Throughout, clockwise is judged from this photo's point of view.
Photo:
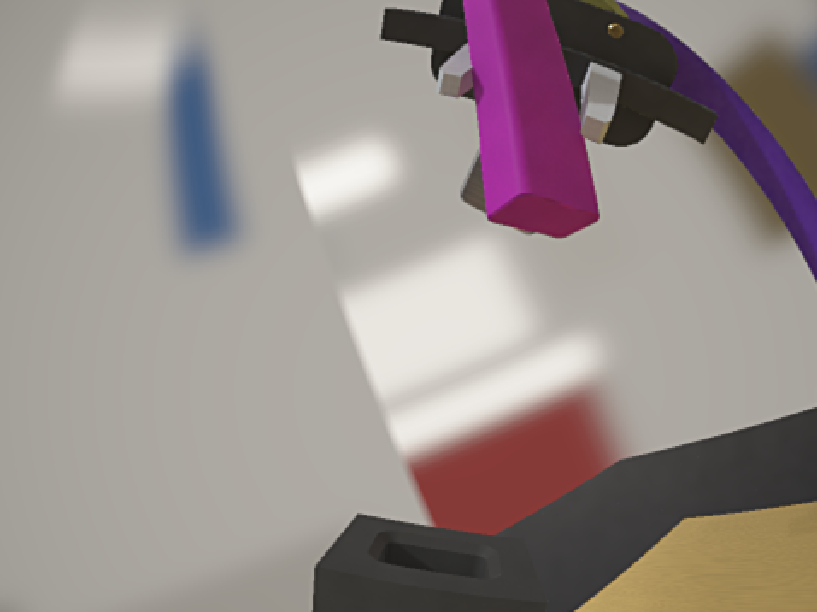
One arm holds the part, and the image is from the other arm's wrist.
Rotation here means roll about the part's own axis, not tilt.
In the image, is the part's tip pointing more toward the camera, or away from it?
toward

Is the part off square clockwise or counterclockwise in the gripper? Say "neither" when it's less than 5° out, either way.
clockwise

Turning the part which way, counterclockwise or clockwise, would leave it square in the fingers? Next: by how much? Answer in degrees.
counterclockwise, 27.7°
